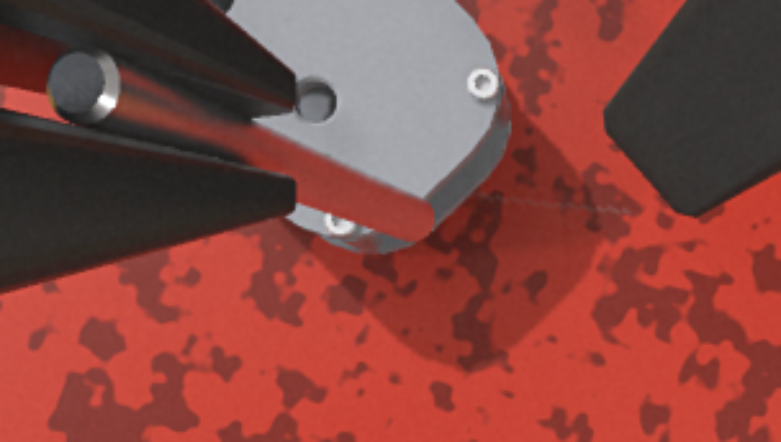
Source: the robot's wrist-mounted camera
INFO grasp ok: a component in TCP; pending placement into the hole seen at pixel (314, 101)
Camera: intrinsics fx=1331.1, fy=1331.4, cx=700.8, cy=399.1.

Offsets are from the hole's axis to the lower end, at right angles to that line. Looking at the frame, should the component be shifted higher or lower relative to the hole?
Higher
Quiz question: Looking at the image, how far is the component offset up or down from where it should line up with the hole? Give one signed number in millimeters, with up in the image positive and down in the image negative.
-19.9 mm
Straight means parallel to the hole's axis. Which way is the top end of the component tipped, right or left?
It's tipped left.
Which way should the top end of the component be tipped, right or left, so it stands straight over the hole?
It should be tipped right.
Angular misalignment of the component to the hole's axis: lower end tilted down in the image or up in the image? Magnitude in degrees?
1° down
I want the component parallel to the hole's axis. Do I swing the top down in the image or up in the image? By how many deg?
1° down
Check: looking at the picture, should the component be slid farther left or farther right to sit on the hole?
Farther left
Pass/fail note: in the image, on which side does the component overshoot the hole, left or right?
Right
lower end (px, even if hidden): (414, 219)
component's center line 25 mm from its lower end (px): (329, 185)
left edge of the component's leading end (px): (397, 219)
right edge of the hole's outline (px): (336, 101)
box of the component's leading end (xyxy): [397, 202, 430, 236]
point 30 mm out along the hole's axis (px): (257, 44)
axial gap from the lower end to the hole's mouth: 24.8 mm
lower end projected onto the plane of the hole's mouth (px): (440, 243)
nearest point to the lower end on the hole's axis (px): (269, 55)
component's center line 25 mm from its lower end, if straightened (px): (378, 187)
